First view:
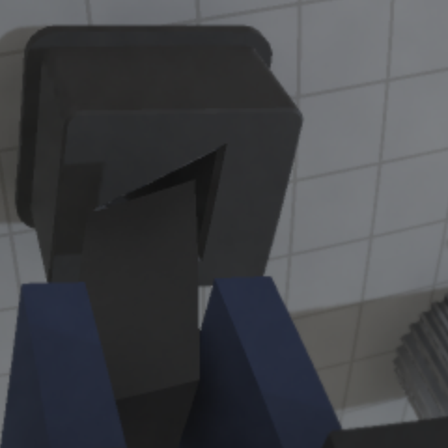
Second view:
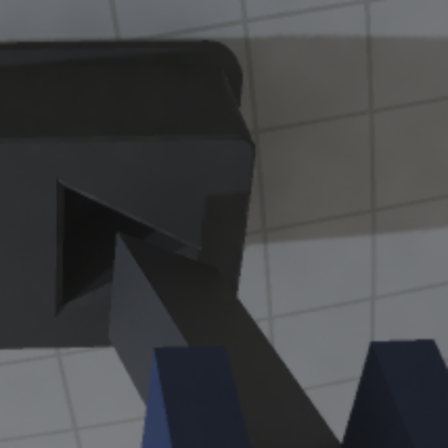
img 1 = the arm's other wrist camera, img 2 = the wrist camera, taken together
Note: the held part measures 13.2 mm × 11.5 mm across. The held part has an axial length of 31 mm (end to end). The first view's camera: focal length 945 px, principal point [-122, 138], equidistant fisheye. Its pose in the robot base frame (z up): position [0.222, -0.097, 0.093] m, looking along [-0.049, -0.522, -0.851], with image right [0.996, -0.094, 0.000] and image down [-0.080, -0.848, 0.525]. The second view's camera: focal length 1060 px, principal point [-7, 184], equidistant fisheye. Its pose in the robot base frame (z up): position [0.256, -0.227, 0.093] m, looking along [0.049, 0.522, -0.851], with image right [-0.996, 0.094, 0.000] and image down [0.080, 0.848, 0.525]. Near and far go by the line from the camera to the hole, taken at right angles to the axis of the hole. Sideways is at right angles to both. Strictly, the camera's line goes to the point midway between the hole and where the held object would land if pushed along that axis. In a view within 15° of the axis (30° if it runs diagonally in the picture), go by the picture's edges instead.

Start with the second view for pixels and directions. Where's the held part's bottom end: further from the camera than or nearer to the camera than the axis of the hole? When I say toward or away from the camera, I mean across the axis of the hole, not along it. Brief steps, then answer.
The second view: tip at [148, 280], hole at [105, 251]
The first view: tip at [152, 222], hole at [174, 206]
Let g be the gap along the axis, d the offset away from the second view's camera, and s the offset to the right in the second view
s ≈ 3.7 mm
In the second view it looks 3.5 mm out along the axis: 0.58 g + 0.81 d - 0.02 s = 3.5
In the first view it looks 0.6 mm out along the axis: 0.64 g - 0.74 d - 0.22 s = 0.6
Solving: g = 4.0 mm, d = 1.5 mm
Answer: Further

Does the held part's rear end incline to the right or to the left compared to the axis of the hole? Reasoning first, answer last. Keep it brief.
Tip at [148, 280]
10 mm back along its center line: [186, 341]
If it were straight, that would be at [160, 344]
The difference has a component of 26.5 px to the right
At about 10.7 px/mm, that's 26.5 / 10.7 = 2.5 mm
Its rear end leans asin(2.5 / 10) = 14° that way, so its tip points to the left
Answer: Right

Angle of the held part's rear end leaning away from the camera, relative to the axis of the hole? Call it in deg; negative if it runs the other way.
+3

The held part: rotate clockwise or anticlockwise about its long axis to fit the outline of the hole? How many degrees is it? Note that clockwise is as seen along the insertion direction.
1° anticlockwise
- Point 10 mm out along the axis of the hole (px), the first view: [196, 259]
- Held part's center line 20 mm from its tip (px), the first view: [147, 339]
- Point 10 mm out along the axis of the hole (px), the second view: [114, 311]
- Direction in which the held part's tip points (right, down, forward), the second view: [-0.25, -0.51, 0.82]
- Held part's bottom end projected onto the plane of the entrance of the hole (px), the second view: [143, 256]
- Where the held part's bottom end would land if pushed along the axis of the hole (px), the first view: [144, 202]

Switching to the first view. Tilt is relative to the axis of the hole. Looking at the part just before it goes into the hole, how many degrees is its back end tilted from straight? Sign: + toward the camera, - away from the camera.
+7°

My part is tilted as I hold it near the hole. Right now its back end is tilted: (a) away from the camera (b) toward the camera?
b
